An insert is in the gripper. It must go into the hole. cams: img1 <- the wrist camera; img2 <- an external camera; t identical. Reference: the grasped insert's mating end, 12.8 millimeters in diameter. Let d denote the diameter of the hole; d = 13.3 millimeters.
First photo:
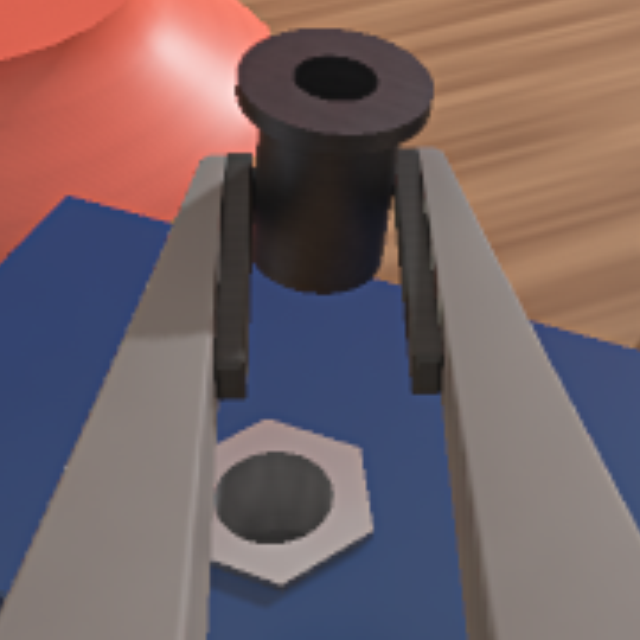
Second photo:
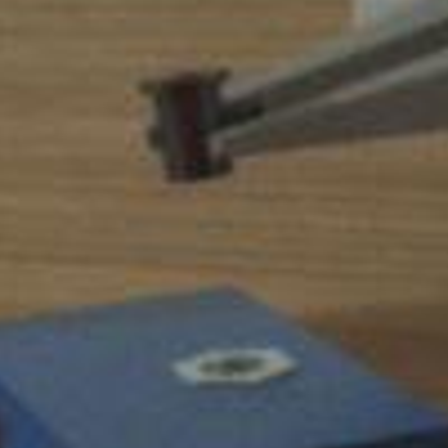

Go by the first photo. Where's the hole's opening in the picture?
(273, 496)
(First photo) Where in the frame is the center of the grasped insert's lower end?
(316, 250)
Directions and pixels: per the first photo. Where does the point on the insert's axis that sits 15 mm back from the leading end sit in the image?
(330, 119)
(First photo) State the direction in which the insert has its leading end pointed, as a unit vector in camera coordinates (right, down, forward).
[-0.09, 0.79, 0.60]
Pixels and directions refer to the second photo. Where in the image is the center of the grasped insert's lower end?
(200, 178)
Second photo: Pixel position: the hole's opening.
(234, 365)
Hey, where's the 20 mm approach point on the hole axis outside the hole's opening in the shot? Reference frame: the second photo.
(226, 260)
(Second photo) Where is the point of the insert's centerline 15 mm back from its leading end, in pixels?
(187, 98)
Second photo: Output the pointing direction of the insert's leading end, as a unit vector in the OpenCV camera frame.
[0.15, 0.98, 0.09]
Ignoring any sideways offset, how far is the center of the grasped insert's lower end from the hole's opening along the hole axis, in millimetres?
35.1 mm
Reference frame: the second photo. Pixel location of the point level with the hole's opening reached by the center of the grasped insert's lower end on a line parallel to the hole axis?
(214, 361)
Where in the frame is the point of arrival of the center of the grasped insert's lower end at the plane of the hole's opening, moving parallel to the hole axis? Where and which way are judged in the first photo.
(324, 496)
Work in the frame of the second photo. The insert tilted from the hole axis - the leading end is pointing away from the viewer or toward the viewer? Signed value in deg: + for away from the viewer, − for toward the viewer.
-5
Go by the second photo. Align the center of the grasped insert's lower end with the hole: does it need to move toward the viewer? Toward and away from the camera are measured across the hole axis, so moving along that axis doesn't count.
Yes
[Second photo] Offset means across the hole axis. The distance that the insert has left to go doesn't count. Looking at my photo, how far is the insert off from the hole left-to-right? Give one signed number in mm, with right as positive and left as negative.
-3.7 mm
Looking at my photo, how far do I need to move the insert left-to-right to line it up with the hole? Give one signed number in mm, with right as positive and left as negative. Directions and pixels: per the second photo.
+3.7 mm
